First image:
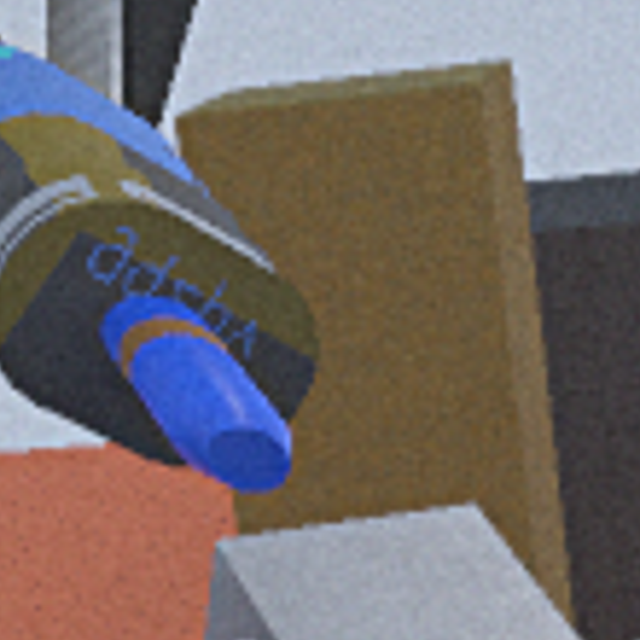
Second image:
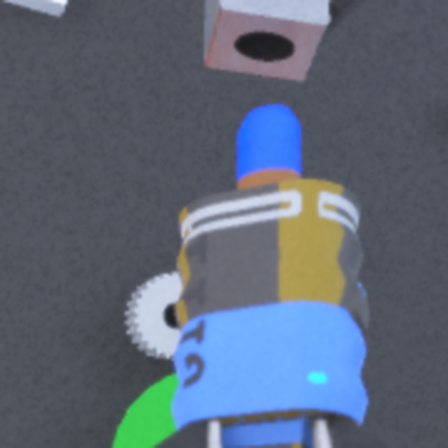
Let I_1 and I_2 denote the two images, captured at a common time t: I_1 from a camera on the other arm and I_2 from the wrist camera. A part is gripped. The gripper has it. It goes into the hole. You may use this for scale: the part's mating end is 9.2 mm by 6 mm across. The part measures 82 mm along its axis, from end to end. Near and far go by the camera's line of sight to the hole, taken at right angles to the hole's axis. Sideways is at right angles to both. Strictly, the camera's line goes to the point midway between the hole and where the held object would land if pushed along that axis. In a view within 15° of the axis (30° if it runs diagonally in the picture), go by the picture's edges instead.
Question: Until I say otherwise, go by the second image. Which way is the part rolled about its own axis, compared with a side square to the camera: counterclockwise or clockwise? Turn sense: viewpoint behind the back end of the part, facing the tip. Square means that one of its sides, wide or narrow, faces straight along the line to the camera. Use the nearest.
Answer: counterclockwise

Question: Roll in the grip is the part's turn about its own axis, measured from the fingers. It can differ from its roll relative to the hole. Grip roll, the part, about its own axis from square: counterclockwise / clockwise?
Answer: counterclockwise

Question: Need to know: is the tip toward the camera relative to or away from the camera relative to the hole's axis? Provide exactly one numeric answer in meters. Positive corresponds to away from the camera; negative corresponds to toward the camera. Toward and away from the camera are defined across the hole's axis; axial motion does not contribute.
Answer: -0.001

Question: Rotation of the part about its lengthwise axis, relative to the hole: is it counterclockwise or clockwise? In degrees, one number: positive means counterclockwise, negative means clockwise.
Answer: 33.1

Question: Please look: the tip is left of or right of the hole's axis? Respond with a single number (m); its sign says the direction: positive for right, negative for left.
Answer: 0.000

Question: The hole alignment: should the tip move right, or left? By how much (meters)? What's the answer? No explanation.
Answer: 0.000 m

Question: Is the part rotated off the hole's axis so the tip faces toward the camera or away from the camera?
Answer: toward

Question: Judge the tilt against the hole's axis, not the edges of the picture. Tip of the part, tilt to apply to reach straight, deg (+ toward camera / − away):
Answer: -3.2°
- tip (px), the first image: (248, 460)
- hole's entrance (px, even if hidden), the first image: (331, 608)
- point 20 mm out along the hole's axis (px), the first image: (213, 429)
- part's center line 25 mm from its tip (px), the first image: (120, 288)
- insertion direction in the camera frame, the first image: [0.41, 0.58, -0.71]
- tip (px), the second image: (268, 115)
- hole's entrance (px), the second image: (264, 46)
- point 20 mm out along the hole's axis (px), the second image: (266, 156)
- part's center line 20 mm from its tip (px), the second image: (268, 237)
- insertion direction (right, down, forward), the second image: [0.00, -0.92, 0.38]
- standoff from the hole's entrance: 0.014 m
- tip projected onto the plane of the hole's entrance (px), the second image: (267, 39)
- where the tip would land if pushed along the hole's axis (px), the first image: (333, 588)

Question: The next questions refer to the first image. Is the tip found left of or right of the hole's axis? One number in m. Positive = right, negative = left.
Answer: 0.001

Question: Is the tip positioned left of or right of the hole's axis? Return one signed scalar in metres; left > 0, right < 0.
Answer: -0.001
